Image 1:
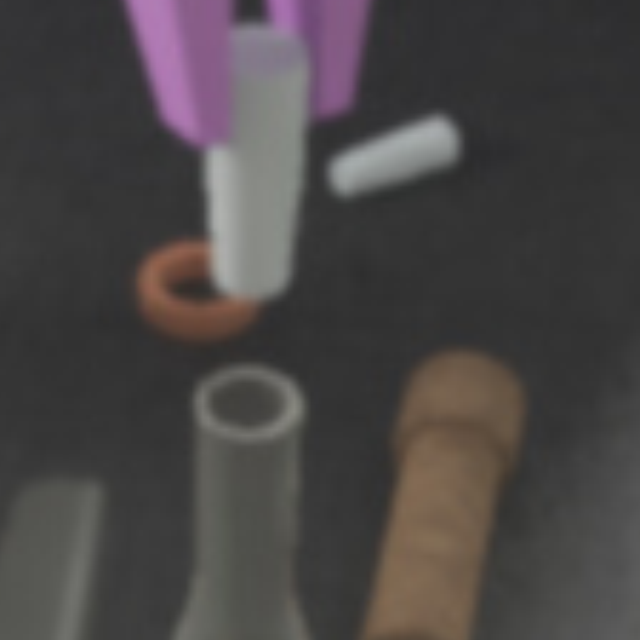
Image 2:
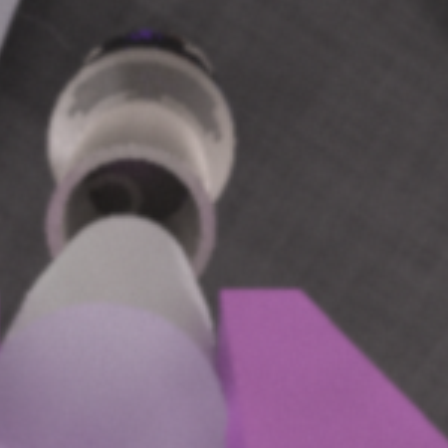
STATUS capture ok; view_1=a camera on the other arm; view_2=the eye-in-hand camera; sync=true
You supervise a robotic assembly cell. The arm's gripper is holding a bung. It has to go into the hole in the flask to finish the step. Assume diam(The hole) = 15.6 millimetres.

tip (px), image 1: (251, 276)
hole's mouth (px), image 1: (247, 402)
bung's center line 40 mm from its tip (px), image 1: (257, 73)
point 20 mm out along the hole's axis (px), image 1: (250, 315)
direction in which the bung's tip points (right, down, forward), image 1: [-0.02, 0.88, 0.48]
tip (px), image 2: (124, 280)
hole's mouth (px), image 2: (130, 227)
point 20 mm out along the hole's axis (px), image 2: (126, 263)
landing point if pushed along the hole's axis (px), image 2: (130, 226)
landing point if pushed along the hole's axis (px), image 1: (248, 403)
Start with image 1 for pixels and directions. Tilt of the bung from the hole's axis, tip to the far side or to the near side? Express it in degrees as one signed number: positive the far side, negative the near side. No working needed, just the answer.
-0.2
